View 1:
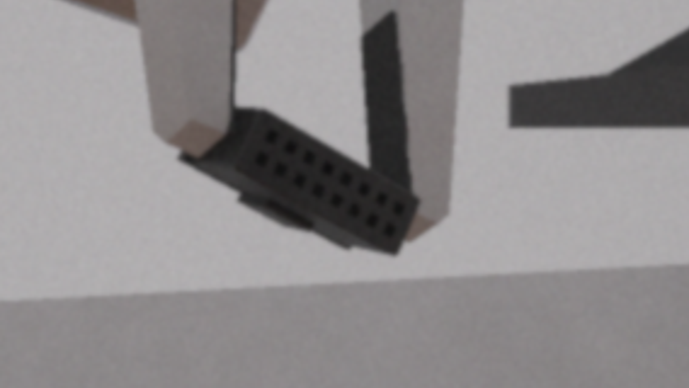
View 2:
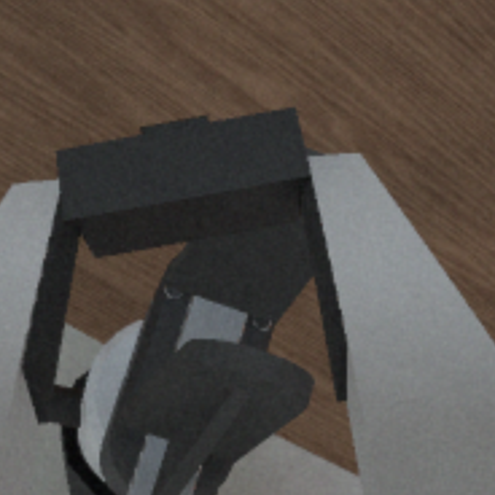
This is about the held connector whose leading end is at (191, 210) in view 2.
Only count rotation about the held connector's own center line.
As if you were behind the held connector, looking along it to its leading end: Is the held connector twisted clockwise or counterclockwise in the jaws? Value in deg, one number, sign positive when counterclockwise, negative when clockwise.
+6
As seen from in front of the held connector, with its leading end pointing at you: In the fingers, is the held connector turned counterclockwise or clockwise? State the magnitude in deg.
clockwise, 6°
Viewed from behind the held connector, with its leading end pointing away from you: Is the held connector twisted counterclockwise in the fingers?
yes
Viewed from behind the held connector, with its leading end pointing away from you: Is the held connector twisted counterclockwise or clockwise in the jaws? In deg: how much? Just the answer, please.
counterclockwise, 6°
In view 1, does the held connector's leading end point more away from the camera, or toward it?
toward
